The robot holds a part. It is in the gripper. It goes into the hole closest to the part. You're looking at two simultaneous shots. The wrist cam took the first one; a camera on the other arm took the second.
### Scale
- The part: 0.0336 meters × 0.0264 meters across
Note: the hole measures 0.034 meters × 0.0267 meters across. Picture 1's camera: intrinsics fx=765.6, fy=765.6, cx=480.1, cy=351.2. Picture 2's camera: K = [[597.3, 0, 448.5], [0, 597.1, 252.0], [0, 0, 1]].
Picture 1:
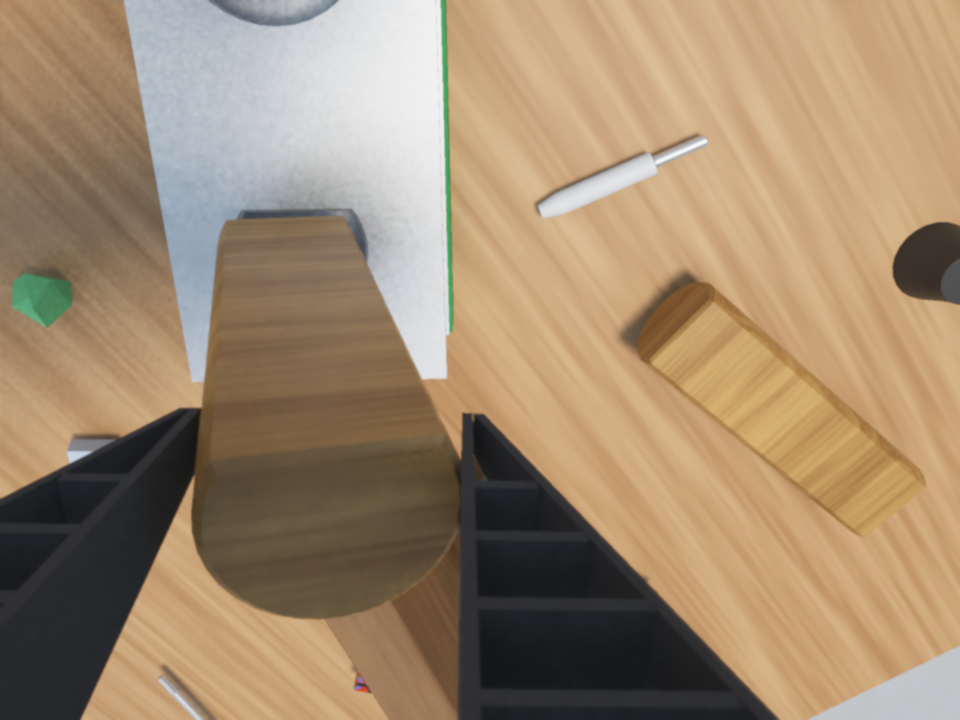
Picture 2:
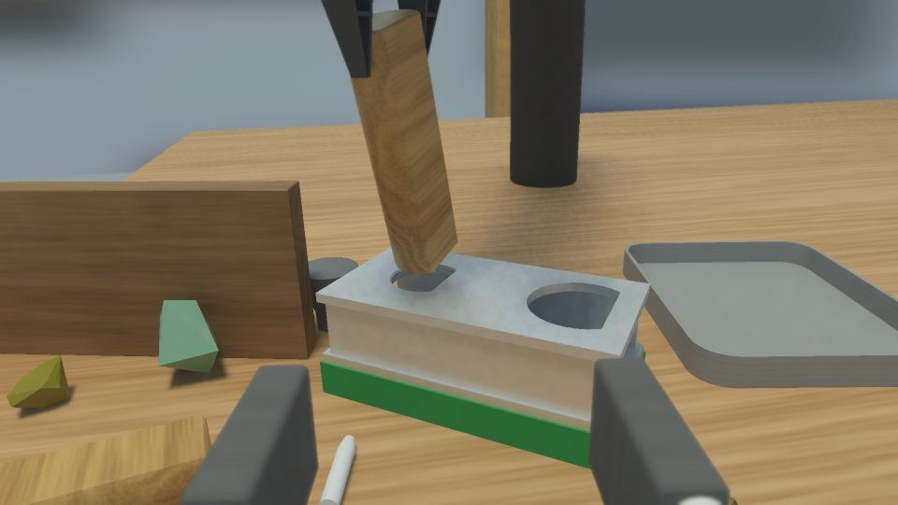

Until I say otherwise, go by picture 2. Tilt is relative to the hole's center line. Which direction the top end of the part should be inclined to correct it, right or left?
It should be inclined to the right.
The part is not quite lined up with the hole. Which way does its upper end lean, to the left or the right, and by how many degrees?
To the left, 7.9°
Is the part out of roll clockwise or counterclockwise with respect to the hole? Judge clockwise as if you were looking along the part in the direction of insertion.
Clockwise
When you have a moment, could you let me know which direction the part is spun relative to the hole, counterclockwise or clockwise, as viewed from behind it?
Clockwise
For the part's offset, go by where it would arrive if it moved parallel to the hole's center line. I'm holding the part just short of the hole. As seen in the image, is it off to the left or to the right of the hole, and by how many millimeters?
To the right, 2.0 mm
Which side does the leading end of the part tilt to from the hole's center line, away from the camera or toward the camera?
Away
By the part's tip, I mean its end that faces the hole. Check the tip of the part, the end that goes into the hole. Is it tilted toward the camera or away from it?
Away from it
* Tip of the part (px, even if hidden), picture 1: (288, 254)
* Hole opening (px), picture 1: (300, 248)
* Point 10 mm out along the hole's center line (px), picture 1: (292, 259)
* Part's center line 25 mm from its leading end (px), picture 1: (294, 286)
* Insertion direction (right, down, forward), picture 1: [-0.02, -0.40, 0.91]
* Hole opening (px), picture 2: (425, 277)
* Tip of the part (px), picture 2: (428, 256)
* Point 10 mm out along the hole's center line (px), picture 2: (424, 258)
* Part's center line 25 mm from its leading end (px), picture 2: (419, 212)
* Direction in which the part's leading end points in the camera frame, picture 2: [0.15, 0.82, 0.55]
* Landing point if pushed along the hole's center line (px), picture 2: (429, 277)
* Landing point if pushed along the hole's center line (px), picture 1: (297, 241)
